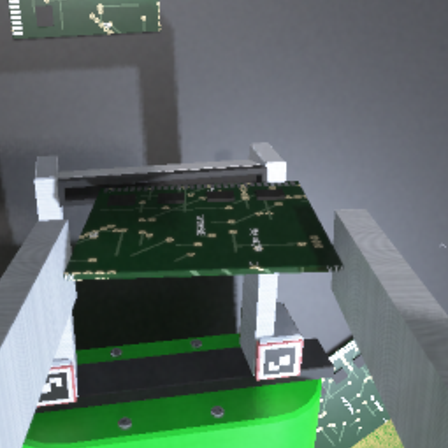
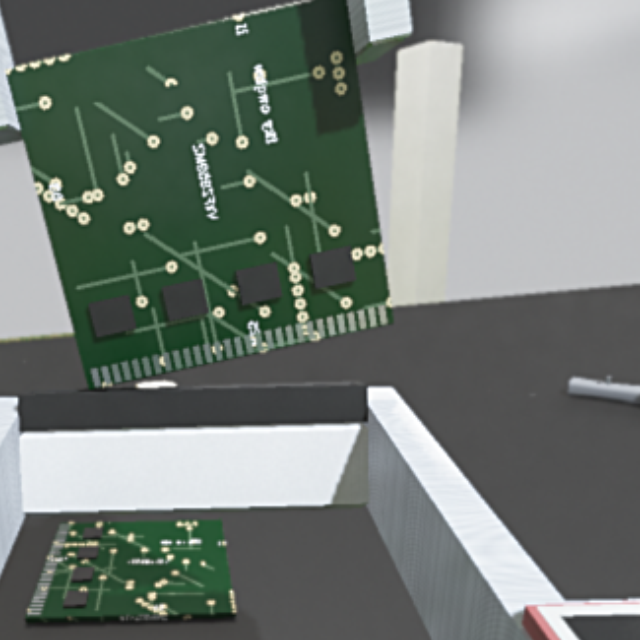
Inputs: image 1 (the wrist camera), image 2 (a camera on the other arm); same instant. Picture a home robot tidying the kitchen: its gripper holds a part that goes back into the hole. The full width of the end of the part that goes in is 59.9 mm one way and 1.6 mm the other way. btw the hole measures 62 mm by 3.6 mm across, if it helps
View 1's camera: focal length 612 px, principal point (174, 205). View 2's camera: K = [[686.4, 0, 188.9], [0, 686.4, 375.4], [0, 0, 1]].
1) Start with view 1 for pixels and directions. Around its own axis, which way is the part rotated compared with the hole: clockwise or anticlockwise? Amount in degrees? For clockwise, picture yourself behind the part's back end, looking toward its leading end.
1° anticlockwise

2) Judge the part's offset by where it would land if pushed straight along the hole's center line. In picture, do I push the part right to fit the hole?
No

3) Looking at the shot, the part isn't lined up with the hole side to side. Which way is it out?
Right

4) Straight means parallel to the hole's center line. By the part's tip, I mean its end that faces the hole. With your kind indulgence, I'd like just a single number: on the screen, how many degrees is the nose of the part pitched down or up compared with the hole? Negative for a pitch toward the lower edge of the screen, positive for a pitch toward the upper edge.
+9°

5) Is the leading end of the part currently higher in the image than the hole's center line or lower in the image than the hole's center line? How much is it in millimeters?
0.7 mm higher

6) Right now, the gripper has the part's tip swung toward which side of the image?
Right

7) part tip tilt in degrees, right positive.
10
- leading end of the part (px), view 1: (198, 186)
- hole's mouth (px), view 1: (165, 186)
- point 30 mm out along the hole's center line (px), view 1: (181, 205)
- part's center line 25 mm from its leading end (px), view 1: (199, 216)
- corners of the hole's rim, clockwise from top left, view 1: (64, 188), (261, 174), (261, 185), (65, 199)
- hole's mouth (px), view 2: (192, 387)
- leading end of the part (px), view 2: (240, 356)
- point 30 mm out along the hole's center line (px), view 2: (188, 230)
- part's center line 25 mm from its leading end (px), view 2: (214, 227)
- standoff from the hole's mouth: 5.8 mm
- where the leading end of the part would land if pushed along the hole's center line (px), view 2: (241, 386)
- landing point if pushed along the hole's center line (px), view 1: (195, 183)

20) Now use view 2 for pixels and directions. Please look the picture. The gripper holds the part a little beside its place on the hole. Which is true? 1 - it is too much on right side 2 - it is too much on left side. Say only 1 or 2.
1

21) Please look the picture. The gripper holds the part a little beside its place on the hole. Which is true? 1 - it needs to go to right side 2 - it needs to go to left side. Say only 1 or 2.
2
